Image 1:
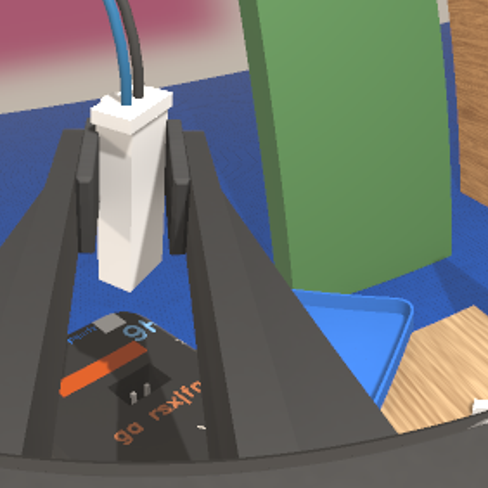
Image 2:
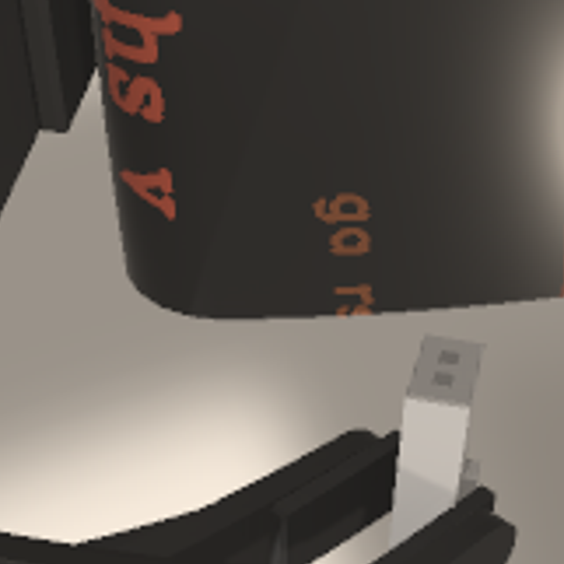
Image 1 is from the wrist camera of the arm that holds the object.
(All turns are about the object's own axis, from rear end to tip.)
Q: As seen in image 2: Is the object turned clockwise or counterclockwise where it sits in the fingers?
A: Counterclockwise

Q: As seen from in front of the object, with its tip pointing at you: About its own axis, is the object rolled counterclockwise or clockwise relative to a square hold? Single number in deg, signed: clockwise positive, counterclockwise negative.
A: -32

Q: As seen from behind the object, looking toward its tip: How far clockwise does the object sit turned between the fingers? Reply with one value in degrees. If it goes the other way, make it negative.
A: 32

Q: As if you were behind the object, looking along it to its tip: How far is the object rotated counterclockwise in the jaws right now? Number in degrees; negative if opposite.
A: -32
